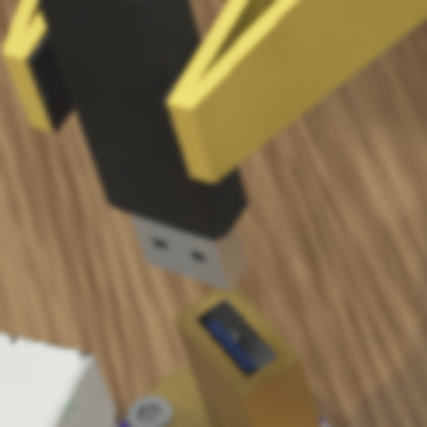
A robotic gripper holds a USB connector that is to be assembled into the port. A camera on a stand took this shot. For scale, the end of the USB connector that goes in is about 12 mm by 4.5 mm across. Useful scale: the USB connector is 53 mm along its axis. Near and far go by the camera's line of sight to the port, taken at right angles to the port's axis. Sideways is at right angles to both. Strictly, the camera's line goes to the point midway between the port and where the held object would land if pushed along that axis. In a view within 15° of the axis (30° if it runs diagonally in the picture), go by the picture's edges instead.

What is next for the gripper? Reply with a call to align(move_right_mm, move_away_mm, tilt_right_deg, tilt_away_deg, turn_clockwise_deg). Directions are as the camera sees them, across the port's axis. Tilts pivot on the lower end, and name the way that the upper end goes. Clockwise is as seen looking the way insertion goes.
align(1.7, -1.5, 0, 1, 27)

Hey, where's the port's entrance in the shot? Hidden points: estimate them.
(236, 337)

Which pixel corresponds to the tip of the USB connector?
(197, 264)

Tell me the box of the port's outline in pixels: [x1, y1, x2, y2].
[194, 297, 279, 378]

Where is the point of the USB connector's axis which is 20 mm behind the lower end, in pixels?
(164, 161)

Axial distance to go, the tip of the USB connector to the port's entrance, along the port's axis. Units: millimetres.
14.3 mm

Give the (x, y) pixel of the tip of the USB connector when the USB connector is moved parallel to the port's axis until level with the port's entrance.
(220, 333)
